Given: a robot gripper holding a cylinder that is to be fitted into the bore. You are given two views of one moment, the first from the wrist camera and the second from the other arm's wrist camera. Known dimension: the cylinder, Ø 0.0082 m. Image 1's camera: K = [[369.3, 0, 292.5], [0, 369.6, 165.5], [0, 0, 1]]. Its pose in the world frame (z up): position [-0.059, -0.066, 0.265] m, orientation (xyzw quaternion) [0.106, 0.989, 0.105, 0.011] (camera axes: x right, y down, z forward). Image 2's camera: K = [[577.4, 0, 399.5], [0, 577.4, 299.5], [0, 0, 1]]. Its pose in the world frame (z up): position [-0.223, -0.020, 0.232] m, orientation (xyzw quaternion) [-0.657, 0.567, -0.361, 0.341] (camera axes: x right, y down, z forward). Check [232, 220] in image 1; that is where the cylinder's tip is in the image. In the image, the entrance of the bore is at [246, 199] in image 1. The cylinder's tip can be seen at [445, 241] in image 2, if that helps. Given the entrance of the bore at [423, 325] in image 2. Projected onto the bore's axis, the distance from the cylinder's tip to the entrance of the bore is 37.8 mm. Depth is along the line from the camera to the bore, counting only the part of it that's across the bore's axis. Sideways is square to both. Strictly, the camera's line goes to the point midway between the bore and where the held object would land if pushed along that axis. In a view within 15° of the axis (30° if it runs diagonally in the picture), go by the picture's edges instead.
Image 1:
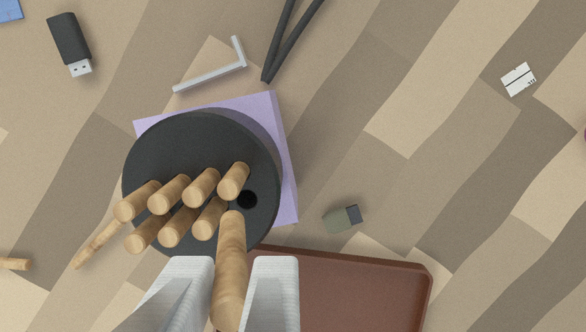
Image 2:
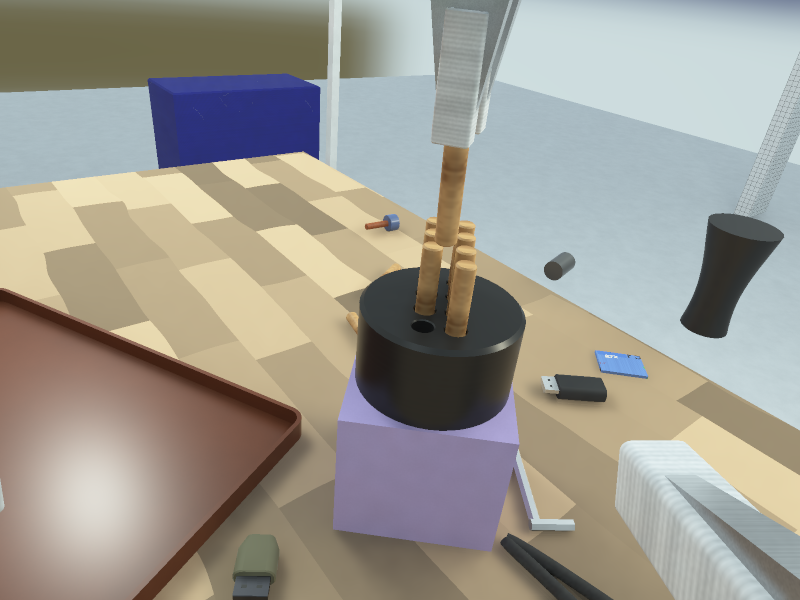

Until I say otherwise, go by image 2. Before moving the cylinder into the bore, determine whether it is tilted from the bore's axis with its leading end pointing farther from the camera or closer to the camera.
Farther

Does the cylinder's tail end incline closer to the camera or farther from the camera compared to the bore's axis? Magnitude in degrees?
9° closer

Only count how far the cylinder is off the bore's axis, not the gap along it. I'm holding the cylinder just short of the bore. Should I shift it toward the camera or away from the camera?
I should shift it away from the camera.

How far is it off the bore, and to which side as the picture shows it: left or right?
4.3 mm to the right
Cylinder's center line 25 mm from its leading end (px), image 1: [231, 252]
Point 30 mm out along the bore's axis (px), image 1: [236, 224]
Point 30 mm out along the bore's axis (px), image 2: [431, 258]
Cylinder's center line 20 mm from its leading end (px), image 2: [451, 192]
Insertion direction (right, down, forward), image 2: [-0.09, 0.86, 0.51]
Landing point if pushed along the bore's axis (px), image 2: [433, 328]
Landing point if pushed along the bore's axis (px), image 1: [246, 190]

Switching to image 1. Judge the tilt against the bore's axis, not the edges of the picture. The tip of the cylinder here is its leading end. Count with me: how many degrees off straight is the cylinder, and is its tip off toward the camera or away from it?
4 degrees, away from the camera.

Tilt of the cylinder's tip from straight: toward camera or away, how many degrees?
Away, 4°
